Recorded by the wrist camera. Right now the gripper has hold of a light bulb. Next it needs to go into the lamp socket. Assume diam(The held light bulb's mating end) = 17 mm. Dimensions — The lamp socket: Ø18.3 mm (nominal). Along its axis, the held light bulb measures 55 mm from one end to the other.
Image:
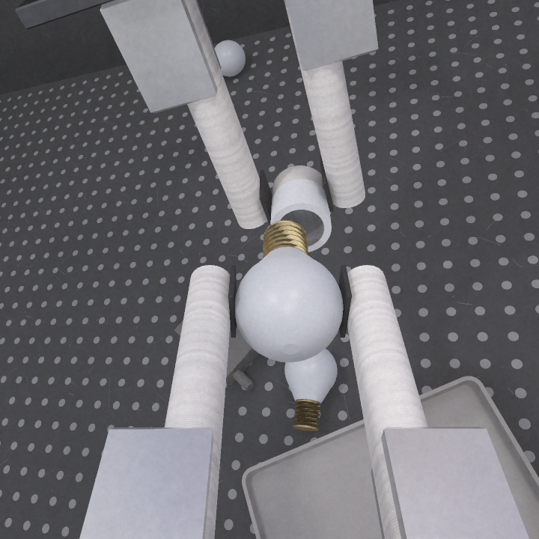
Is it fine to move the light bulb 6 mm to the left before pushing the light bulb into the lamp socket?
No. That move goes the wrong way. Swing the light bulb's tail end 2° to the left, pivoting on its leading end. Move the light bulb 6 mm to the right. Then slide it straight in.

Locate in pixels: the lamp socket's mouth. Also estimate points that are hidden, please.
(300, 229)

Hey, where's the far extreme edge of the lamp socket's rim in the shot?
(300, 247)

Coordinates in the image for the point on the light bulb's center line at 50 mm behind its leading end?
(290, 335)

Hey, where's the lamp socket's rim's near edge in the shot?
(300, 209)

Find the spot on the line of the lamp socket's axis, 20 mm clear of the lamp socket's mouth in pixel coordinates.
(301, 261)

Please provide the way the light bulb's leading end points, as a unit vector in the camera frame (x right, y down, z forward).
[0.00, -0.65, 0.76]

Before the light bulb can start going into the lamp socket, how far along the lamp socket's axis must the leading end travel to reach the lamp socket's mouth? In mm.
5 mm

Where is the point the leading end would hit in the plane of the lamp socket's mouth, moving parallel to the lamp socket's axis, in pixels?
(284, 228)

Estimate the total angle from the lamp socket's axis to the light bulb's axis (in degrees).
2°
